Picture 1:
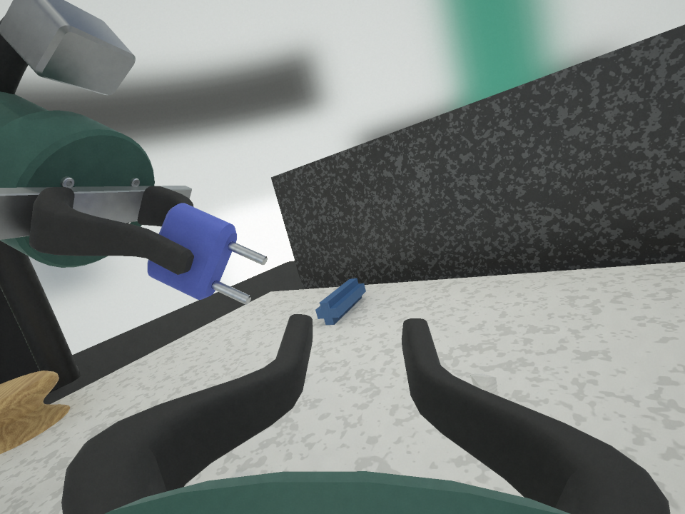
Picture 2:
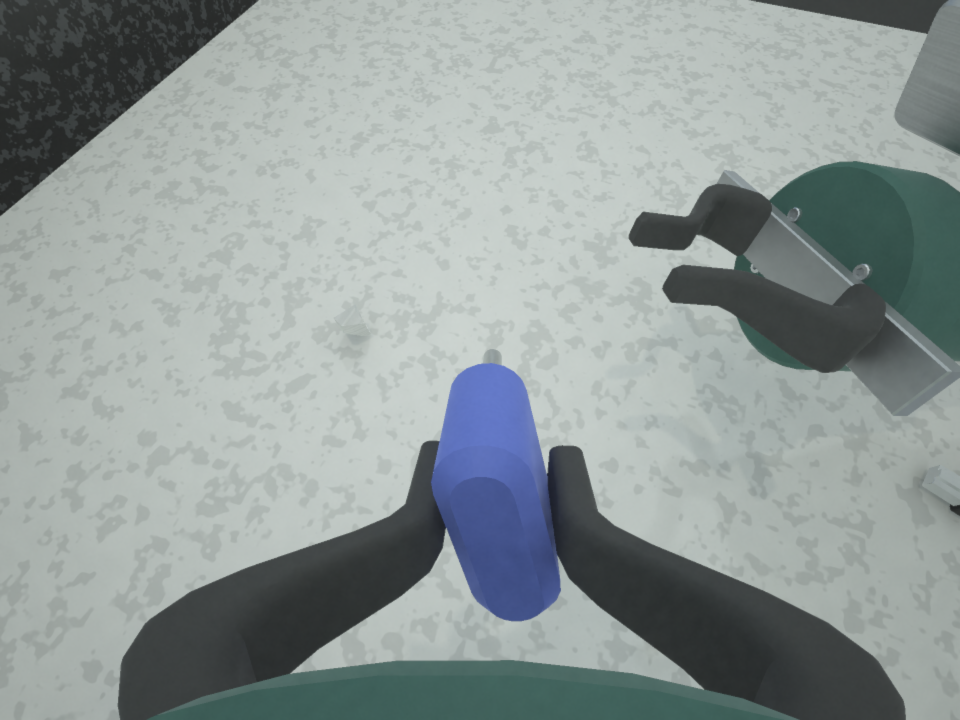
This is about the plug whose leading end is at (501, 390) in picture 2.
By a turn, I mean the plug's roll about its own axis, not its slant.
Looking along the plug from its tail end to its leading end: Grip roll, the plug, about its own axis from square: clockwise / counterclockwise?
Counterclockwise
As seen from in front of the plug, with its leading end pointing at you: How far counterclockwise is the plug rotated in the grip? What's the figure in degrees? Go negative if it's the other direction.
-15
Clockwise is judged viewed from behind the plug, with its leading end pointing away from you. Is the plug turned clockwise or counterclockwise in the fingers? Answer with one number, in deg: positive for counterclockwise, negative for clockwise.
15
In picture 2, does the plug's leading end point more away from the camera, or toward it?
Away
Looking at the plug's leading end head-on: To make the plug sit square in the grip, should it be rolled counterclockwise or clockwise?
Counterclockwise
